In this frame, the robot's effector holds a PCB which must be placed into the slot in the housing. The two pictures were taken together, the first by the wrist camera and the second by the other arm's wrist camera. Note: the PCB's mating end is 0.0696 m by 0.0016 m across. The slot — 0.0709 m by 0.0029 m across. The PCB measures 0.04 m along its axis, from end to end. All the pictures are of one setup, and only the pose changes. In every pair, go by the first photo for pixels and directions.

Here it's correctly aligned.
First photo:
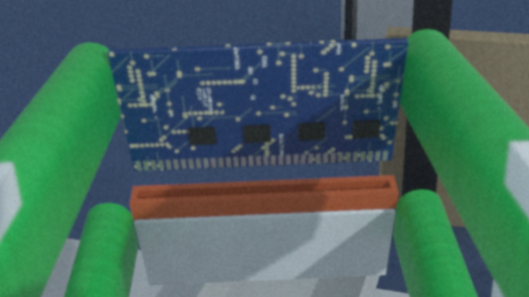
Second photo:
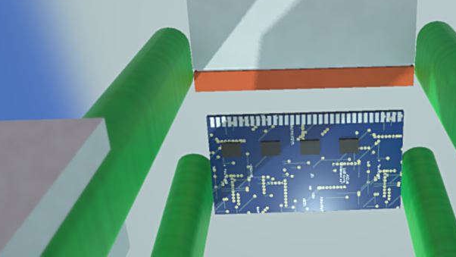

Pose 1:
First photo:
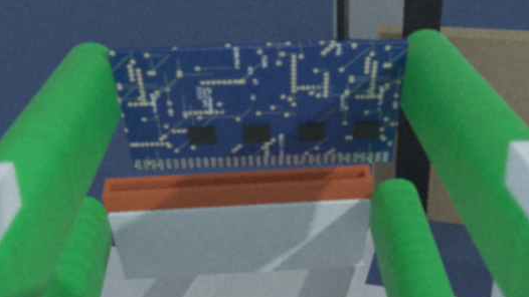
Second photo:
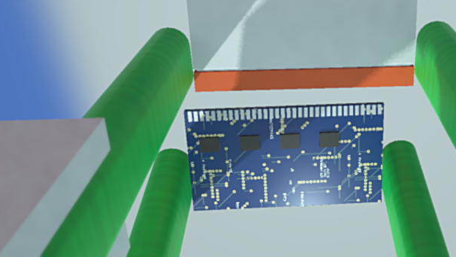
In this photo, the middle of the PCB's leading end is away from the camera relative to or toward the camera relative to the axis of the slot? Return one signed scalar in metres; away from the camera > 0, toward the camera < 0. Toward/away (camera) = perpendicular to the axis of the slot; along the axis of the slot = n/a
-0.001
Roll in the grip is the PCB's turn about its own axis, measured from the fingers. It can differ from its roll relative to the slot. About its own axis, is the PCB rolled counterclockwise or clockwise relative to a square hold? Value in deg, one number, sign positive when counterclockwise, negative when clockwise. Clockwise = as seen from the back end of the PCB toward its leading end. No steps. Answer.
-1
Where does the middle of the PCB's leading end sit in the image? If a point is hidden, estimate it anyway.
(263,164)
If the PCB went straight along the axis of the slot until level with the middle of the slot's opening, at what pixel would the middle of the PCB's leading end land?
(263,181)

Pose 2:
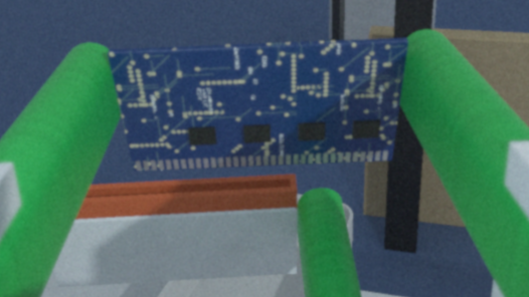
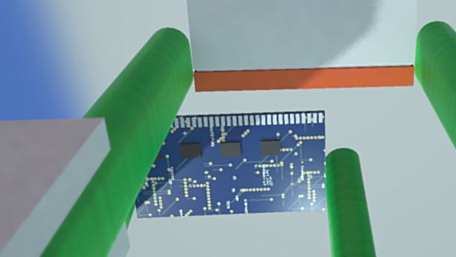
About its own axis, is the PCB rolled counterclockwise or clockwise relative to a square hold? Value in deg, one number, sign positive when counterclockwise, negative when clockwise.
0
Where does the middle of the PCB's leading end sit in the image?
(263,164)
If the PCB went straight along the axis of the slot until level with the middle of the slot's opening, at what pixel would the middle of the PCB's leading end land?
(264,187)

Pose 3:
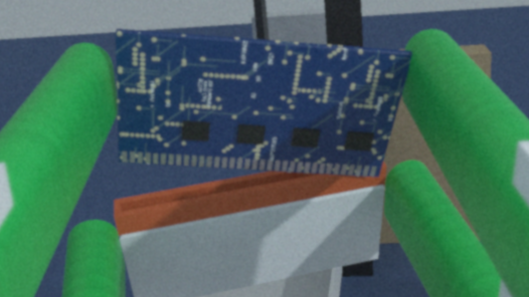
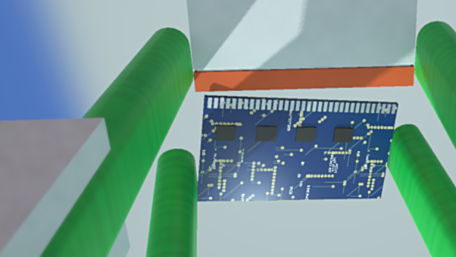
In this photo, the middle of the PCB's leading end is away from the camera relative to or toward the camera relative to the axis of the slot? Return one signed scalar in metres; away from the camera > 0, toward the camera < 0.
0.000
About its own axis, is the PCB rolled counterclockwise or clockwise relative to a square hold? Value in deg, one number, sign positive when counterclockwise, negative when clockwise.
0
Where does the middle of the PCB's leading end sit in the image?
(251,168)
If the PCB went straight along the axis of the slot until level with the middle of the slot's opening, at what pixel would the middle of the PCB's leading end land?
(251,182)
